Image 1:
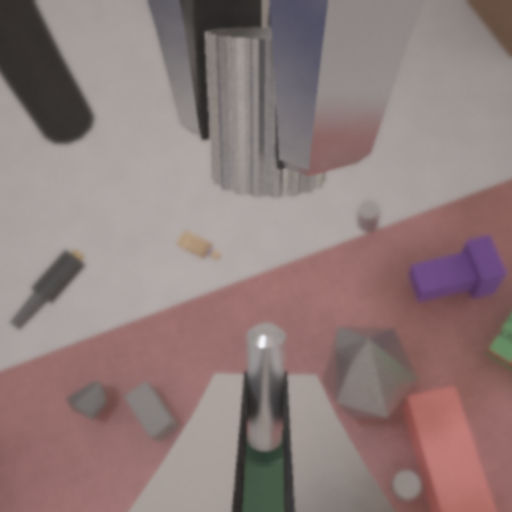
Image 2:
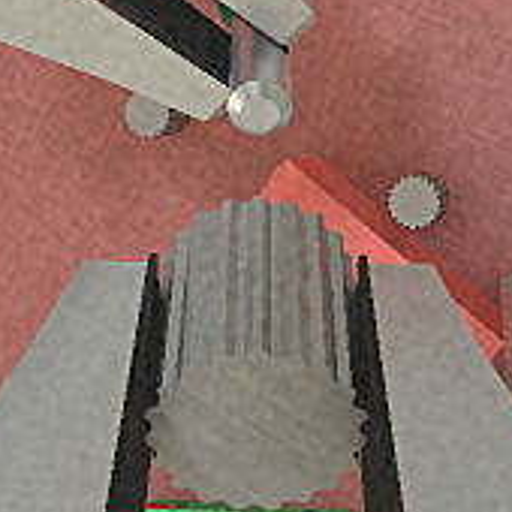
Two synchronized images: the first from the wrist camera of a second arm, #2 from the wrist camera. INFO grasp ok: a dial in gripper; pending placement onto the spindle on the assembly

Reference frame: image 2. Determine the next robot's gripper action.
It's lined up and straight, so push it straight on.

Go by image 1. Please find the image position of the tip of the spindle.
[266, 329]

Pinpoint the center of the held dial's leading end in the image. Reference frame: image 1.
[269, 178]

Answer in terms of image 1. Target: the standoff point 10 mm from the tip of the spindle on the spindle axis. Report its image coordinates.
[267, 284]

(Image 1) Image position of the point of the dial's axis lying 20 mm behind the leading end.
[270, 41]

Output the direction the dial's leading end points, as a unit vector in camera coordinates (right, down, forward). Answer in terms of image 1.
[-0.02, 0.84, 0.54]

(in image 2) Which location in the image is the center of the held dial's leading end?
[257, 274]

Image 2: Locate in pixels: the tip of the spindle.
[259, 114]

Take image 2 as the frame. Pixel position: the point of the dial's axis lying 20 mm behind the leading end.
[256, 424]

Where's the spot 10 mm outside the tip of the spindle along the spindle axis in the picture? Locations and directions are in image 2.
[259, 161]

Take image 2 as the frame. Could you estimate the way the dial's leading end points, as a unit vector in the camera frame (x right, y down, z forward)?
[-0.02, -0.54, 0.84]

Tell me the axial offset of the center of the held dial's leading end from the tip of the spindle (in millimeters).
30 mm

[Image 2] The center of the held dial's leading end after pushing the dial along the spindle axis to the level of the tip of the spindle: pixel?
[259, 114]

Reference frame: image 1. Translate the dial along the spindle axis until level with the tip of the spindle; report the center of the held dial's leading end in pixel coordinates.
[266, 329]
